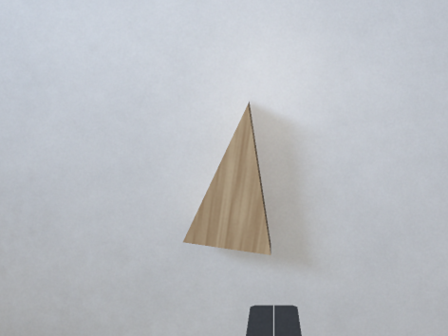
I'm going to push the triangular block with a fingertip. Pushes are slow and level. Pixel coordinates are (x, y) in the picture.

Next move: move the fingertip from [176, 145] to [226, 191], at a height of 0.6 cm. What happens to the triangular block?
It slides along with almost no turn.
